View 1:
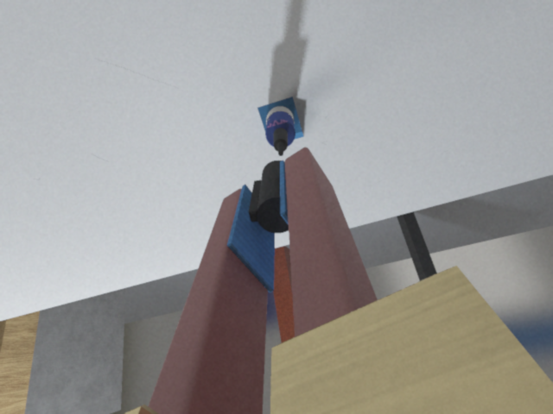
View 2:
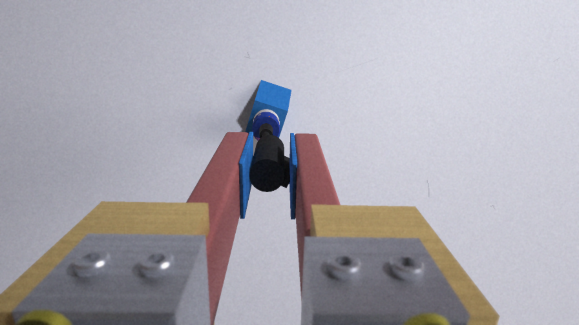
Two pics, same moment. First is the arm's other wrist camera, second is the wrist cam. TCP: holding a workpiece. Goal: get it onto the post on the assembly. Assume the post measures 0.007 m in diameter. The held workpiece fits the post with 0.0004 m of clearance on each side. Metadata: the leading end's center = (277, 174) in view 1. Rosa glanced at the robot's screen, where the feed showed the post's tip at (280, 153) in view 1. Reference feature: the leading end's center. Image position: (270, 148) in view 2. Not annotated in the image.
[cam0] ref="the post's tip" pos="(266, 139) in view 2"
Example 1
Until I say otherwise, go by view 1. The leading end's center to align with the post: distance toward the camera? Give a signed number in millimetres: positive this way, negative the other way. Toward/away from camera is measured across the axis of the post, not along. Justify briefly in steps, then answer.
Leading end at (277, 174), post at (280, 153)
Gap along the axis ≈ 17.8 mm
Pushed straight on, it lands at (277, 156)
Its miss has a component of 2.2 px away from the camera
Scale that way ≈ 2.23 px/mm
Offset = 2.2 / 2.23 = 1.0 mm
=> +1.0
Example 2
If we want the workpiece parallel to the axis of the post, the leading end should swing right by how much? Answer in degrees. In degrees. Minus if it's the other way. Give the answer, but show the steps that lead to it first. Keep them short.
Leading end at (277, 174)
30 mm back along its center line: (277, 214)
If it were straight, that would be at (277, 221)
The difference has a component of 0.1 px left
At about 3.51 px/mm, that's 0.1 / 3.51 = 0.0 mm
Its rear end leans asin(0.0 / 30) = 0° that way
=> 0
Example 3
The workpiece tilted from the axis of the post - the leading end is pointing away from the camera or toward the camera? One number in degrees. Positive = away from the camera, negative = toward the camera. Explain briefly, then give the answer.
Leading end at (277, 174)
30 mm back along its center line: (277, 214)
If it were straight, that would be at (277, 221)
The difference has a component of 6.6 px toward the camera
At about 2.9 px/mm, that's 6.6 / 2.9 = 2.3 mm
Its rear end leans asin(2.3 / 30) = 4° that way, so its leading end points away from the camera
=> +4
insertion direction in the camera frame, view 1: [0.00, -0.53, 0.85]
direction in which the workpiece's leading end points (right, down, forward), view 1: [0.01, -0.47, 0.88]
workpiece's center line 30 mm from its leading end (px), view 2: (266, 174)
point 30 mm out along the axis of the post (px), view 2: (265, 156)
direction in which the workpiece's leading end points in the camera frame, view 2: [-0.02, -0.33, 0.94]
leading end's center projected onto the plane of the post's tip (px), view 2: (269, 139)
